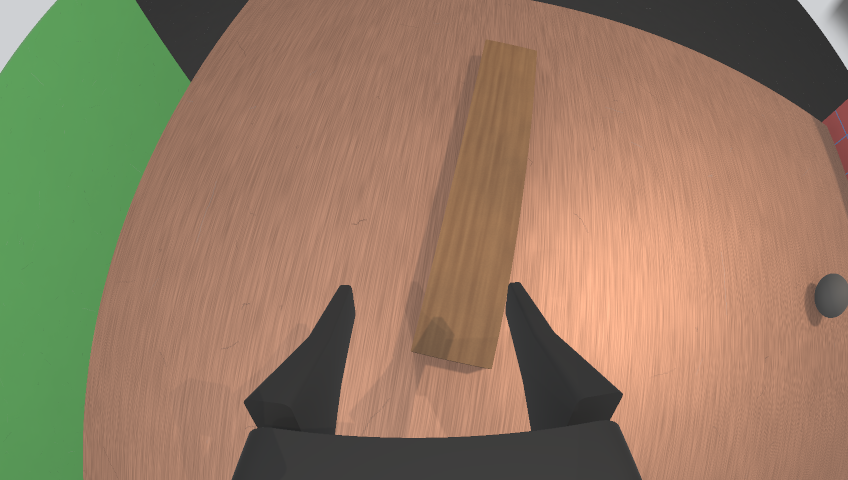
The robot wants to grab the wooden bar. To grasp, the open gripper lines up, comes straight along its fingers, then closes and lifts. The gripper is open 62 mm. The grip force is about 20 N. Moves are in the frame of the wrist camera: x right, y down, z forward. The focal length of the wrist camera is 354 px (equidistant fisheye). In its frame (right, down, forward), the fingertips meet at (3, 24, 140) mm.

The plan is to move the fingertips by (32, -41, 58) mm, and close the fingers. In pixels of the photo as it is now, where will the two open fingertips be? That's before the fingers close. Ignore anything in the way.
(431, 211) and (537, 210)

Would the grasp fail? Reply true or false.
false
